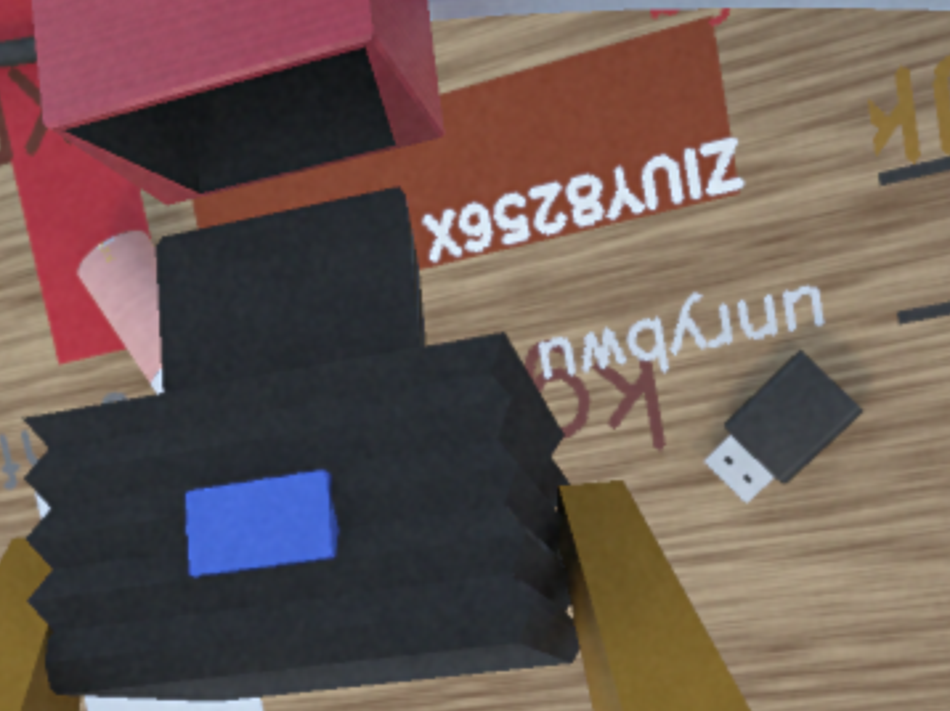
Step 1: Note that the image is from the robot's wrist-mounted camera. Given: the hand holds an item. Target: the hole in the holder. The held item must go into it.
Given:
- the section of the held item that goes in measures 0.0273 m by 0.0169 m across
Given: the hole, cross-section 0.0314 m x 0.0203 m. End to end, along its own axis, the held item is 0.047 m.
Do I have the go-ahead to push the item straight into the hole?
No. Swing the item's rear end 2° right and 5° away from the camera, pivoting on its tip. Roll it 3° counterclockwise, as seen from its rear end. Move the item 4 mm left and 9 mm toward the camera. Then slide it straight in.

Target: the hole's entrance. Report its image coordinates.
(255, 133)

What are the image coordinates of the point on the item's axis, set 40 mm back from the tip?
(333, 606)

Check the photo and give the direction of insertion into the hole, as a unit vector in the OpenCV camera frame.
[-0.12, -0.99, 0.08]

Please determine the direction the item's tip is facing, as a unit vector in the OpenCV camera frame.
[-0.09, -0.98, 0.17]

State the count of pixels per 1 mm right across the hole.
9.9

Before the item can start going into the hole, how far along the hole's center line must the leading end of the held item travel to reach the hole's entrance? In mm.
9 mm

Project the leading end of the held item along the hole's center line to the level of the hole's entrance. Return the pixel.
(297, 168)

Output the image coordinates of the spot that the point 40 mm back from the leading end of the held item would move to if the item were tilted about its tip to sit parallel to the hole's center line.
(347, 608)

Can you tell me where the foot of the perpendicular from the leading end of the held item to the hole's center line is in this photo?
(264, 215)
